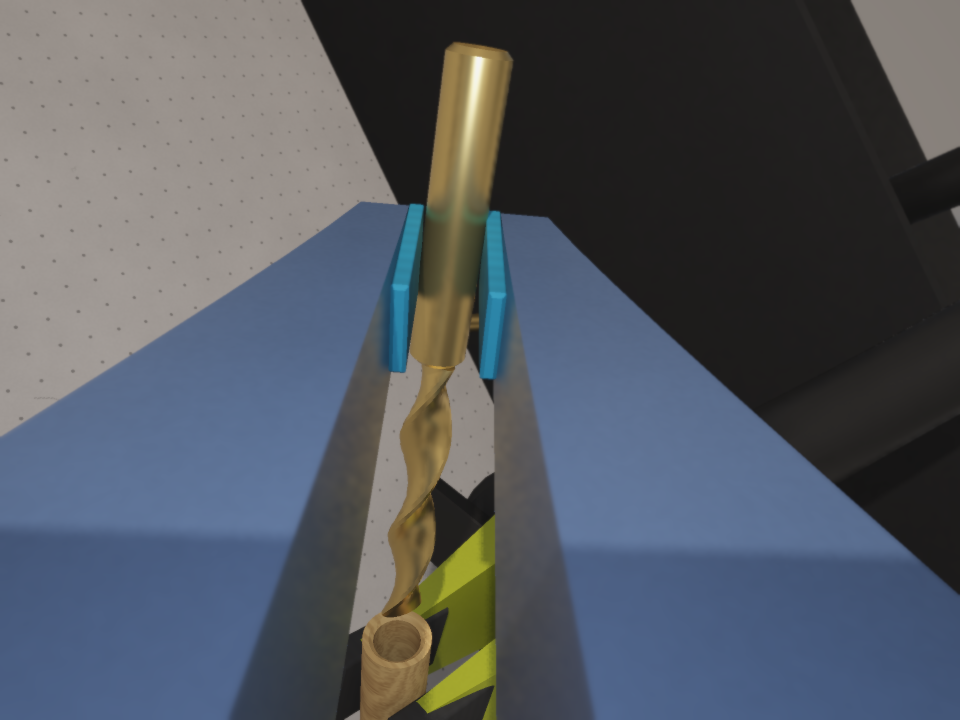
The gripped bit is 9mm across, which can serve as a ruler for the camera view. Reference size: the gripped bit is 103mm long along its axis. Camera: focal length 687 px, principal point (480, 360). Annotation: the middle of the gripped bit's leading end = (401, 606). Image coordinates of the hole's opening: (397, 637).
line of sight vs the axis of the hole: 36.4°
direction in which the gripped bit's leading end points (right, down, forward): [-0.15, 0.87, 0.46]
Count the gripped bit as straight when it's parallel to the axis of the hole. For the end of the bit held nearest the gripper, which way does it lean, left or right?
right
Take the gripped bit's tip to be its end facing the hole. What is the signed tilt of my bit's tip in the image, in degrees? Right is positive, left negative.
-2.7°
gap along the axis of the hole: 3 mm
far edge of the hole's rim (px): (398, 617)
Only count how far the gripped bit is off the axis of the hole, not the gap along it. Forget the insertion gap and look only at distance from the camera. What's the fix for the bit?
Move it toward the camera.
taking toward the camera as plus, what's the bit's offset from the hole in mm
-5 mm
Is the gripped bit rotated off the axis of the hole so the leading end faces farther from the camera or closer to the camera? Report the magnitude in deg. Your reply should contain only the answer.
3.5° closer
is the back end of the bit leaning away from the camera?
yes
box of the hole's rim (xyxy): [373, 617, 421, 658]
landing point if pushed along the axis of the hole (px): (401, 616)
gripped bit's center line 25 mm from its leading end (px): (415, 509)
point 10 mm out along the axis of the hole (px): (399, 603)
